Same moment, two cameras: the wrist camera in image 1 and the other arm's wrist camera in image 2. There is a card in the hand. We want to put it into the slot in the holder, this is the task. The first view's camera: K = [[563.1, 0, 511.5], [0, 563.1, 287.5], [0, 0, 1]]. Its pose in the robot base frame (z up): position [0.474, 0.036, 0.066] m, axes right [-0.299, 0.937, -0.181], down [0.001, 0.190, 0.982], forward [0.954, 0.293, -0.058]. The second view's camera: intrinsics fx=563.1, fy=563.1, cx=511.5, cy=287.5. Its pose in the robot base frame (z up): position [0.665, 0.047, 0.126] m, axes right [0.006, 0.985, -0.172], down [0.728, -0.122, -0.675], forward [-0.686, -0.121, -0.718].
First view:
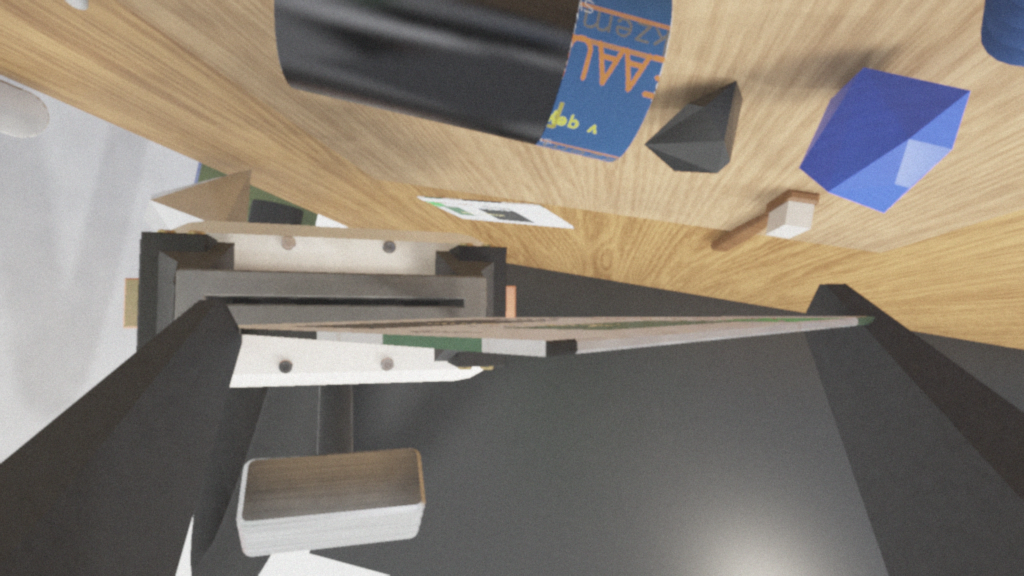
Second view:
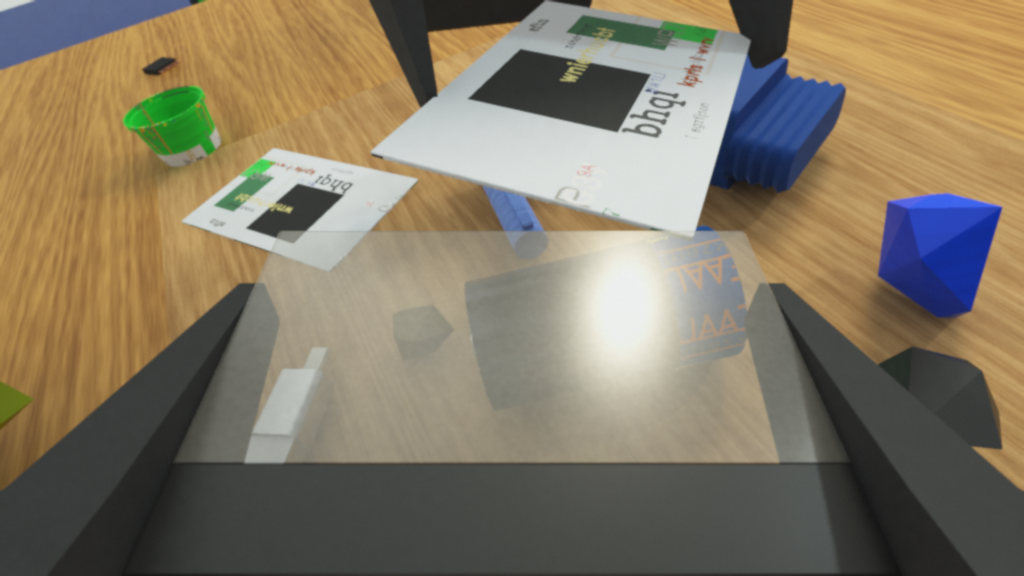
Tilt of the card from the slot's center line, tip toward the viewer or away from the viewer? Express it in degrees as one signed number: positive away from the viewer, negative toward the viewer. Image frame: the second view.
-1.5
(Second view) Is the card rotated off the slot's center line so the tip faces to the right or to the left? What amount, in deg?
left, 22.6°
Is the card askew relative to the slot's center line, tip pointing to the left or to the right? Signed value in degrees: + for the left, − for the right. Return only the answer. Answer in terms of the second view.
22.6
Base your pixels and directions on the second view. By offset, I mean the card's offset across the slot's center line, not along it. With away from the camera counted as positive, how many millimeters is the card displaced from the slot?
-4.6 mm
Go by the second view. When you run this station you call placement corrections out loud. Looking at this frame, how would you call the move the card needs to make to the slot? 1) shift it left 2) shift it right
1
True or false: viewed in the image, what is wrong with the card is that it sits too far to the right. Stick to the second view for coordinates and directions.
True
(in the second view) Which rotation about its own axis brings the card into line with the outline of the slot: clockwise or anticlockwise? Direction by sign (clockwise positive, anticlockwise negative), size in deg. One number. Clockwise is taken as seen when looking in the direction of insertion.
1.6
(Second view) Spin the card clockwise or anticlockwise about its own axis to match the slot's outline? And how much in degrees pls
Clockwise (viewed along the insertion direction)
clockwise, 1.6°
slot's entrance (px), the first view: (343, 301)
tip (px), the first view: (349, 323)
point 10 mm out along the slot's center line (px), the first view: (344, 300)
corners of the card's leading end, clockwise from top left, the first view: (209, 326), (453, 317), (453, 321), (209, 331)
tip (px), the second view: (518, 193)
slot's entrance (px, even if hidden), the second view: (512, 262)
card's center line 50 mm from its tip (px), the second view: (606, 71)
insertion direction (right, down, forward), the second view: [0.00, 0.71, -0.71]
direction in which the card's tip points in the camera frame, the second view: [-0.38, 0.64, -0.67]
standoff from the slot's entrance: 0.0109 m
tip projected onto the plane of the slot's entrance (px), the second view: (519, 238)
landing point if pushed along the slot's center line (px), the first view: (347, 322)
